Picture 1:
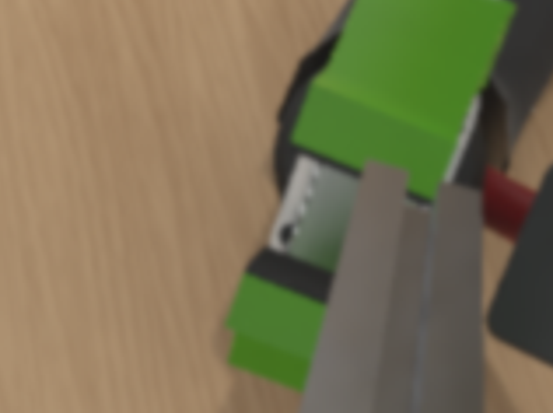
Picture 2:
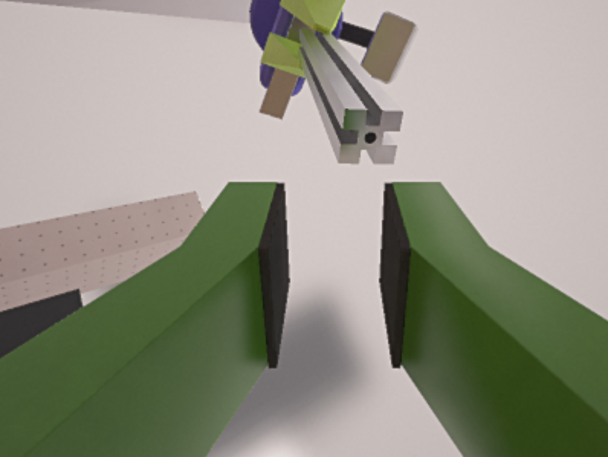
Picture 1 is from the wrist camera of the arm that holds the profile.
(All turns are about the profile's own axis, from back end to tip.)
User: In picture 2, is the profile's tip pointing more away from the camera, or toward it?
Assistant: Toward
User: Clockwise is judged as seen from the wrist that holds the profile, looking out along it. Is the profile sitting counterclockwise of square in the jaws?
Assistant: No
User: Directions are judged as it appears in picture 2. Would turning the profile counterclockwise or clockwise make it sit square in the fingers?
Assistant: Clockwise
